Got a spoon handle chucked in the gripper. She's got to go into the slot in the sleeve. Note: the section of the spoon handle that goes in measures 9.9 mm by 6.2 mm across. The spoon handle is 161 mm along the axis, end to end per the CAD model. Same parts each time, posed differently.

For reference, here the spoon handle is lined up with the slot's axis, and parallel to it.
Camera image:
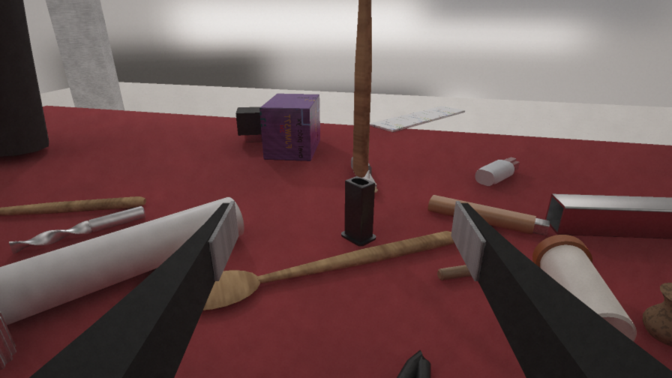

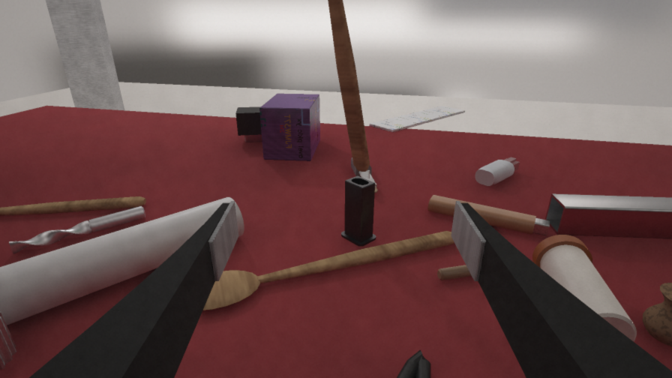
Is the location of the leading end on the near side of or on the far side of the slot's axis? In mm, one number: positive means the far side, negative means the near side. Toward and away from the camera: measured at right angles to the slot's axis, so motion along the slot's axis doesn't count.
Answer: 1

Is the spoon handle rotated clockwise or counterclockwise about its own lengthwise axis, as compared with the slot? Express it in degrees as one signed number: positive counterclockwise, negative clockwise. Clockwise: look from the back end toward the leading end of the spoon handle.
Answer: 15.5

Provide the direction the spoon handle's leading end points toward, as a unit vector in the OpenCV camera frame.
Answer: [0.17, 0.84, 0.52]
